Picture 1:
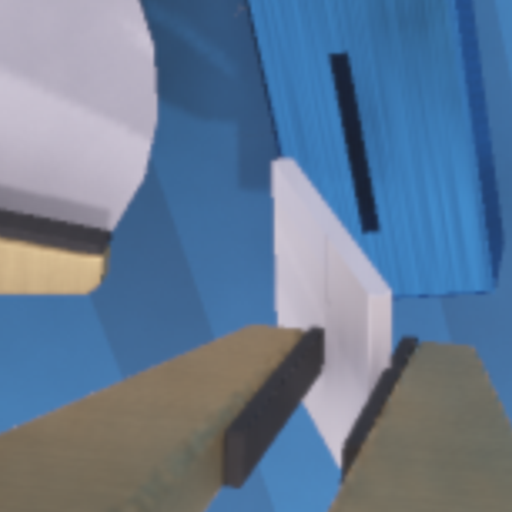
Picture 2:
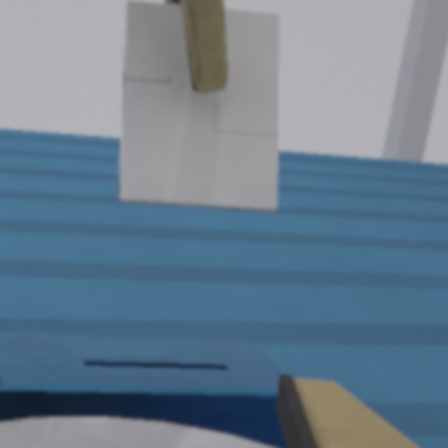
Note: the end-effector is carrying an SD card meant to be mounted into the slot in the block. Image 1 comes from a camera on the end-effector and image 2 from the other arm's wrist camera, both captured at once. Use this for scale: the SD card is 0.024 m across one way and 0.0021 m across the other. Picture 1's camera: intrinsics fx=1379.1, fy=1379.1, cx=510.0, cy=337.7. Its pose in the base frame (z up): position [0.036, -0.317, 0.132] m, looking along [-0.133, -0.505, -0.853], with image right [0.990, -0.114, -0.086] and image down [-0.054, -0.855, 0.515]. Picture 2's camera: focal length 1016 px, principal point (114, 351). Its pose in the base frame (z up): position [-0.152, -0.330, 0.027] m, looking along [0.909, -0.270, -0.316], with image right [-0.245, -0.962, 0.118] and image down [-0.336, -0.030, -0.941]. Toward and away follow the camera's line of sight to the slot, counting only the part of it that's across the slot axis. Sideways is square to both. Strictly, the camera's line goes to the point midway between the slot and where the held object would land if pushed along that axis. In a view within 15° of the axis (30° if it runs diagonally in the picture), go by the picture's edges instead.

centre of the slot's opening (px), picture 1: (355, 146)
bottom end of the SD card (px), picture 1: (284, 260)
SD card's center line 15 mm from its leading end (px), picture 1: (324, 323)
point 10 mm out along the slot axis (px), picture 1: (340, 179)
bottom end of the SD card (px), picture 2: (197, 206)
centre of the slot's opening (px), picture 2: (156, 365)
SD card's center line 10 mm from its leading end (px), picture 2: (199, 143)
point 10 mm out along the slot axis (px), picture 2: (165, 305)
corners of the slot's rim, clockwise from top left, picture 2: (82, 360), (224, 364), (229, 369), (85, 365)
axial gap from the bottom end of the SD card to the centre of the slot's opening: 26.7 mm
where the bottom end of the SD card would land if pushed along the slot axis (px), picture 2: (173, 372)
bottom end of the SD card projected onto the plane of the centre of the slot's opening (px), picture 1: (332, 161)

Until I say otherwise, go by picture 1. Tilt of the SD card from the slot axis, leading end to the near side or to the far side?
far side

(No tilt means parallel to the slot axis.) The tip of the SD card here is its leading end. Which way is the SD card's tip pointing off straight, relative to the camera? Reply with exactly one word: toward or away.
away

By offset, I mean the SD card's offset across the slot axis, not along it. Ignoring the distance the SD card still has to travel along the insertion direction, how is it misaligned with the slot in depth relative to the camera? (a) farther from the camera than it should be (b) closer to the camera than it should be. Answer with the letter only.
a

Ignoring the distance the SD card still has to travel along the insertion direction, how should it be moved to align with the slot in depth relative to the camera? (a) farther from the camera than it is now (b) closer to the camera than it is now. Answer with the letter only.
b

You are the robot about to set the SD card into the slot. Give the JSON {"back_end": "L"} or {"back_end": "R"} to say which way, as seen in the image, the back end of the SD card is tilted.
{"back_end": "R"}

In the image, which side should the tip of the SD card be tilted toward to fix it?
Right

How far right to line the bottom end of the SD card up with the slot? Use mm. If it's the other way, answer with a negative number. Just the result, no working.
1.8

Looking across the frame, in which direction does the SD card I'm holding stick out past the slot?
To the left.

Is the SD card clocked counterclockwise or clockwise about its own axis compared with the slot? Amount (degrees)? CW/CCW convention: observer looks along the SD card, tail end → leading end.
10° clockwise

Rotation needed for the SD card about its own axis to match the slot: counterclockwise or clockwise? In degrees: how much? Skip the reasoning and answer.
10° counterclockwise
